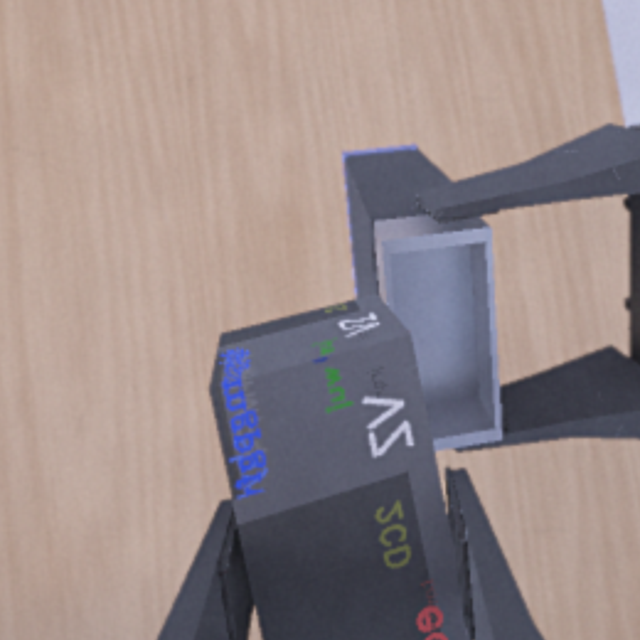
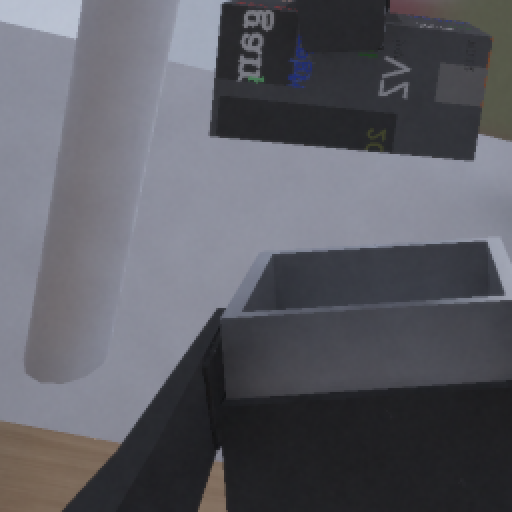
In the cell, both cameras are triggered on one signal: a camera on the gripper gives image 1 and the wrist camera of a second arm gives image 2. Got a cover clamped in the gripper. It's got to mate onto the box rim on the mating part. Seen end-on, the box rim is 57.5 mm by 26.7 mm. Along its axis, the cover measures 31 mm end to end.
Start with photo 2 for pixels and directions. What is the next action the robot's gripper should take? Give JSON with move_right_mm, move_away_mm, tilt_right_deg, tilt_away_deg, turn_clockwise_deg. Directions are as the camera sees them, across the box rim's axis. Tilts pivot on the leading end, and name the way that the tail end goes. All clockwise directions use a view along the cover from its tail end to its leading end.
{"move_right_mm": 5.1, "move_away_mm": -30.9, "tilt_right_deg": -10, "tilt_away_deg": 5, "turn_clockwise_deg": 5}
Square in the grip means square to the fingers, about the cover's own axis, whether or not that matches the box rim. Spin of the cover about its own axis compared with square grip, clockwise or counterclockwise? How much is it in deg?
5 degrees counterclockwise
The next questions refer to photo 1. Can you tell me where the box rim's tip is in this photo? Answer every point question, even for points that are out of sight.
[444, 345]
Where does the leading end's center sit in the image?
[331, 461]
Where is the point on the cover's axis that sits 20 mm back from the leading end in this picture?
[344, 515]
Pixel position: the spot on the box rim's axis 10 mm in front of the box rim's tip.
[454, 366]
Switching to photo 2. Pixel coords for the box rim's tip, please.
[377, 272]
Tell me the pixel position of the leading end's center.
[347, 128]
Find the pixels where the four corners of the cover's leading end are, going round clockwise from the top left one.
[240, 101], [451, 122], [473, 161], [208, 137]
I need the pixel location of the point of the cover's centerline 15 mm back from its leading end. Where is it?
[354, 74]
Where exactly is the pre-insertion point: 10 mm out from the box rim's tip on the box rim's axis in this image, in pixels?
[374, 226]
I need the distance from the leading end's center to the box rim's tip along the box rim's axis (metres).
0.0244
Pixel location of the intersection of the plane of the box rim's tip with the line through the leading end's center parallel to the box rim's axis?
[352, 217]
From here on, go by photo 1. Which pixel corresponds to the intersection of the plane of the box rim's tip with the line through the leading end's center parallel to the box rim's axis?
[325, 395]
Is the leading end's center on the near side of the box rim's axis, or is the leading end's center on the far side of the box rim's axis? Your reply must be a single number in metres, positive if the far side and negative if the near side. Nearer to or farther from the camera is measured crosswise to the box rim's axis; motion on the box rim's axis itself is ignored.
0.0033
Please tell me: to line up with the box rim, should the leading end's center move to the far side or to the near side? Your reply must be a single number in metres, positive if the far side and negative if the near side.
-0.0033
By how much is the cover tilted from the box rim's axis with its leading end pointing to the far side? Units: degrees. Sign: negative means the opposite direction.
10
